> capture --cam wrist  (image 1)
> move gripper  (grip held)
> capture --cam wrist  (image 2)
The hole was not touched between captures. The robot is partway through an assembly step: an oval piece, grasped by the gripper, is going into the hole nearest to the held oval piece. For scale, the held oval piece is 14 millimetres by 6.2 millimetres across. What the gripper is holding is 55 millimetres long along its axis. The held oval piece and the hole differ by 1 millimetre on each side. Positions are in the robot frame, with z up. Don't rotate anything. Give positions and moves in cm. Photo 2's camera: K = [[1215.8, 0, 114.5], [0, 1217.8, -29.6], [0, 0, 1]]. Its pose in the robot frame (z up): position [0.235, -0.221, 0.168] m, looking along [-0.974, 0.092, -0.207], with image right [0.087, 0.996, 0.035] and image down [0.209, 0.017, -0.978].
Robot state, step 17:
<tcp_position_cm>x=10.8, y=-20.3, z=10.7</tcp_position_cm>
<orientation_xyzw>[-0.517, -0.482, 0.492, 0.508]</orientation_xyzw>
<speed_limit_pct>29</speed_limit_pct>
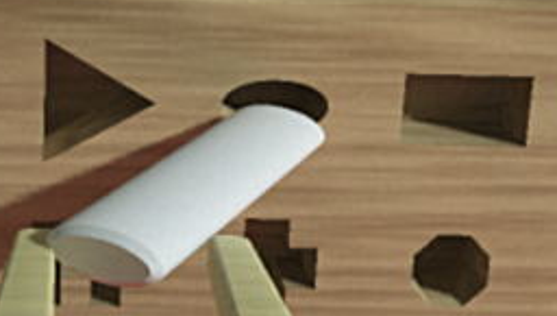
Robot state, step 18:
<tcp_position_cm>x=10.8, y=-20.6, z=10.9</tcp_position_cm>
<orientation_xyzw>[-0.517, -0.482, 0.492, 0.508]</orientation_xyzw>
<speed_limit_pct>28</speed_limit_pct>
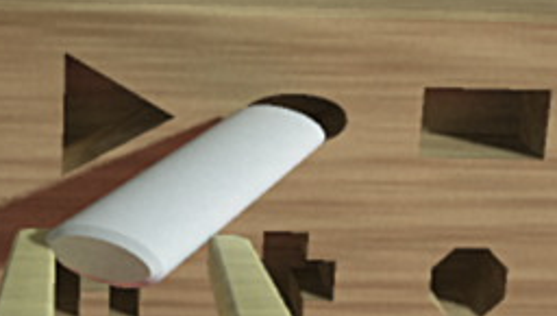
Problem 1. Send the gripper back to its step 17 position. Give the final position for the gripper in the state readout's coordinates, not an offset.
x=10.8, y=-20.3, z=10.7
